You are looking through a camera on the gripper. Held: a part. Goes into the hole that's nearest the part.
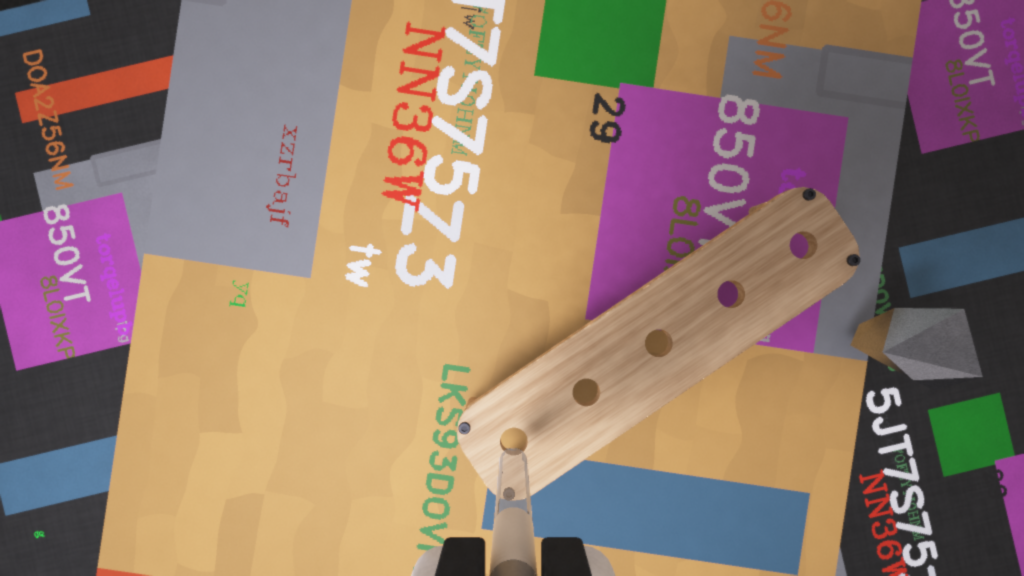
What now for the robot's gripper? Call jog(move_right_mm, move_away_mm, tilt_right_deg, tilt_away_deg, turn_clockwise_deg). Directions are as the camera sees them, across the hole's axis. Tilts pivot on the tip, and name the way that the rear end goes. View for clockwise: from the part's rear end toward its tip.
jog(0.3, 0.1, 0, 0, 0)
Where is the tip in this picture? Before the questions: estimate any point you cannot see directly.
(513, 460)
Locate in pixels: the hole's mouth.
(513, 441)
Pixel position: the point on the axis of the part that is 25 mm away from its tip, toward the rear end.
(513, 495)
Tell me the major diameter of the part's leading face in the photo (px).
25
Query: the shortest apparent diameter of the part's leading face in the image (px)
25
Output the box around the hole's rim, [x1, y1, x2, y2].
[499, 427, 527, 455]
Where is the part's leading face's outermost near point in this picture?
(513, 448)
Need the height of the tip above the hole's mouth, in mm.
18.9
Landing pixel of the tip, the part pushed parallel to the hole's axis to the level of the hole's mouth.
(513, 441)
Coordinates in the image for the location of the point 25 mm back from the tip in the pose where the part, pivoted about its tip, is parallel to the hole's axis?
(513, 495)
